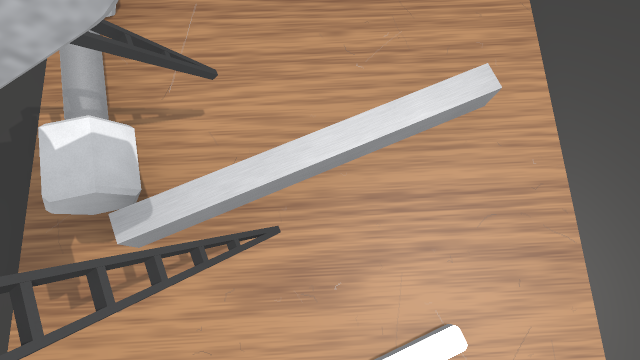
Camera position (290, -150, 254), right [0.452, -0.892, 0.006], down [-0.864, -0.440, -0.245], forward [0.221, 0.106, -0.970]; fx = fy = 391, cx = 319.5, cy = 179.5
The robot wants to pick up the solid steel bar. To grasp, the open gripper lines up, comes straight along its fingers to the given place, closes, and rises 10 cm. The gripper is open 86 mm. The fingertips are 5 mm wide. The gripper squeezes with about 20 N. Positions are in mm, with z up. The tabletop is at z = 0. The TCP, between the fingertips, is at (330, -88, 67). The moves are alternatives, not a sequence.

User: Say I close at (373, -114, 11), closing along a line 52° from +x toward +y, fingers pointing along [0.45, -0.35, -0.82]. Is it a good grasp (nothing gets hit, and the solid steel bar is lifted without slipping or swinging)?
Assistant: Yes.

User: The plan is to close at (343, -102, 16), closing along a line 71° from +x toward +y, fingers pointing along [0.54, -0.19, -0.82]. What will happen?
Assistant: It swings in the fingers, since they grip too far from its center of mass.

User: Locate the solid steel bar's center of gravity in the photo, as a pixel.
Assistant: (314, 154)

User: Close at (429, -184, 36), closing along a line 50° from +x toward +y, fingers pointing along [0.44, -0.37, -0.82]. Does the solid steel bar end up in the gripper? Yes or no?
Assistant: No

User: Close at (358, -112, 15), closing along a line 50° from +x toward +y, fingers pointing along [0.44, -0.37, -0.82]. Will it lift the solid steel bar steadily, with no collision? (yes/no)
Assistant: yes
